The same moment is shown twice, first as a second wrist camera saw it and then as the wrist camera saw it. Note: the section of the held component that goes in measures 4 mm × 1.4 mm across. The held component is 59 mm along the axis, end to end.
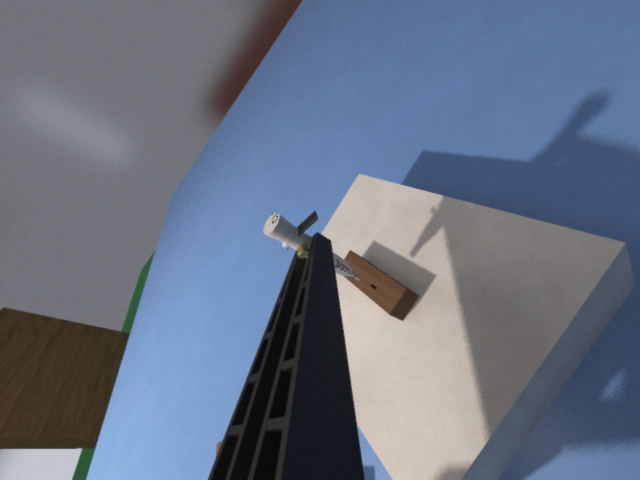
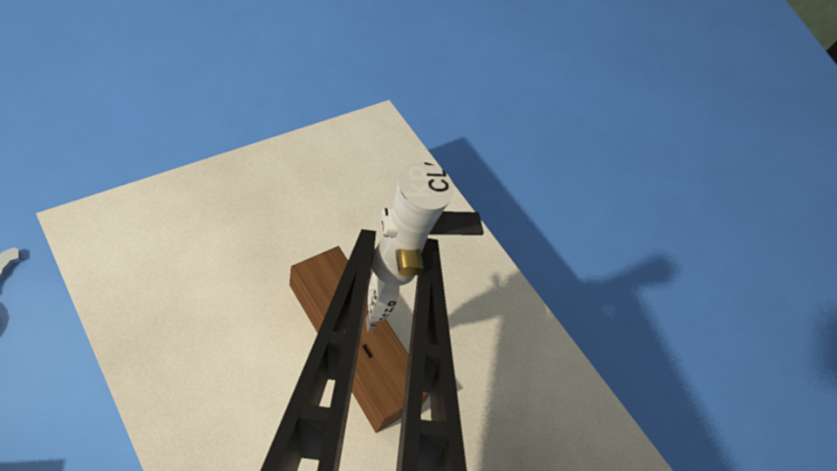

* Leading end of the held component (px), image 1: [358, 277]
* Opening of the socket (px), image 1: [373, 286]
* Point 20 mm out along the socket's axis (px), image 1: [349, 274]
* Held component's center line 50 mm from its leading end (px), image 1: [288, 233]
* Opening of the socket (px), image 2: [368, 350]
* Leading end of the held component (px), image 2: [369, 326]
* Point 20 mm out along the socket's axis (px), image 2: [379, 320]
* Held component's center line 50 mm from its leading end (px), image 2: [414, 214]
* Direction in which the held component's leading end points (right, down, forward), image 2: [-0.23, 0.56, 0.80]
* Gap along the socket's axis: 10.5 mm
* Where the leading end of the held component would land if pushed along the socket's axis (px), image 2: [363, 341]
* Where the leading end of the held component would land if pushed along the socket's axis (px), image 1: [370, 283]
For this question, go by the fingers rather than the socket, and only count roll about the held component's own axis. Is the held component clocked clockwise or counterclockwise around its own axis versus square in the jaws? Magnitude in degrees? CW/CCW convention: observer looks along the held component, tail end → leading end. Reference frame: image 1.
Counterclockwise, 14°
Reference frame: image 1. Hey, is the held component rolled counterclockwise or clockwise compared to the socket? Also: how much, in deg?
Clockwise, 25°
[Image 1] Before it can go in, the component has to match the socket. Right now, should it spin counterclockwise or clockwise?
counterclockwise
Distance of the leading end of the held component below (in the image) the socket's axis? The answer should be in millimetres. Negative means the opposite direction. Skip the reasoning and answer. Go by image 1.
-0.6
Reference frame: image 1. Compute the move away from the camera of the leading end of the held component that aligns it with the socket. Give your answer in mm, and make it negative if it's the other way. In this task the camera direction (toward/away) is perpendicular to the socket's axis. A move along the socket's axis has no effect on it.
-2.9
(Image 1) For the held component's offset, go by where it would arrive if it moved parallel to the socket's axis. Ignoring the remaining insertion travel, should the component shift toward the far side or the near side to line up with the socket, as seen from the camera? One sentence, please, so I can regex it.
It should shift toward the near side.
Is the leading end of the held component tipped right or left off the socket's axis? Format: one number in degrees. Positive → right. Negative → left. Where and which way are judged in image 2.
-1
